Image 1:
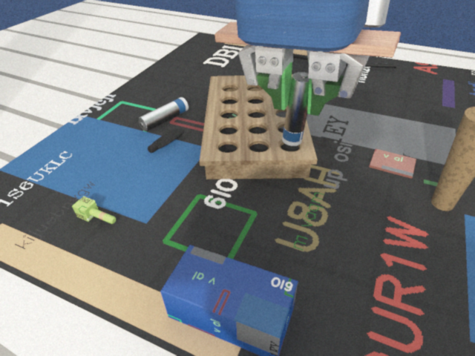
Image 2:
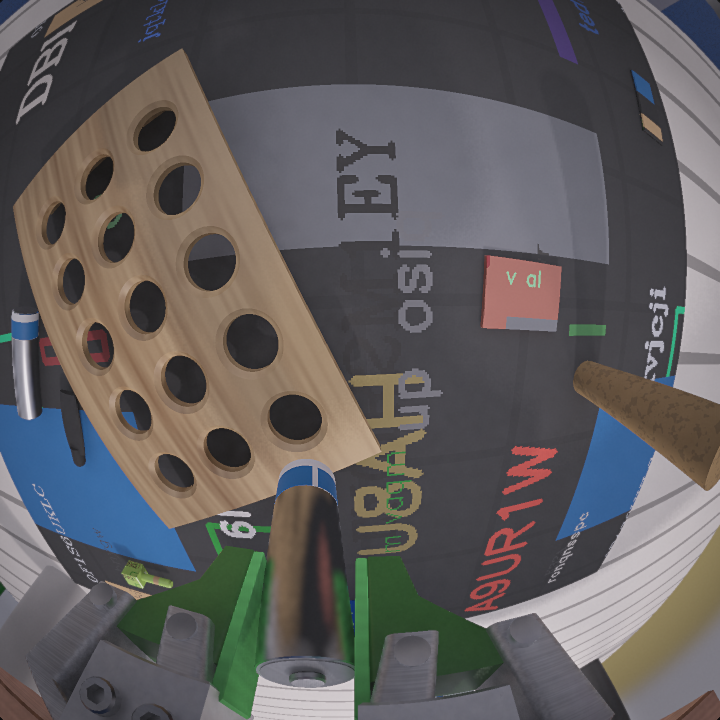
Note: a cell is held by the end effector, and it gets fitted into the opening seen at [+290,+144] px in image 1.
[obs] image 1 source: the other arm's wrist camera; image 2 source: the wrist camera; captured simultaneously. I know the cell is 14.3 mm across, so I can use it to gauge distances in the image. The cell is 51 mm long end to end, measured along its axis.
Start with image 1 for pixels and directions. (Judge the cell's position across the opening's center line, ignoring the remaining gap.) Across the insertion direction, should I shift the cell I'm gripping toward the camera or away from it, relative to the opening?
I should shift it away from the camera.
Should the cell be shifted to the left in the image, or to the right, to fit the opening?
It should be shifted to the left.
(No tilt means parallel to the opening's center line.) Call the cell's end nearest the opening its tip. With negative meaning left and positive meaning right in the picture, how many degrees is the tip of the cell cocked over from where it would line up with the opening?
-3.9°
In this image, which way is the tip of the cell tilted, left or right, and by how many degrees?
Left, 3.9 degrees
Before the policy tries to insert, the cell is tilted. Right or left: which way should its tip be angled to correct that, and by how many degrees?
Right, 3.9 degrees
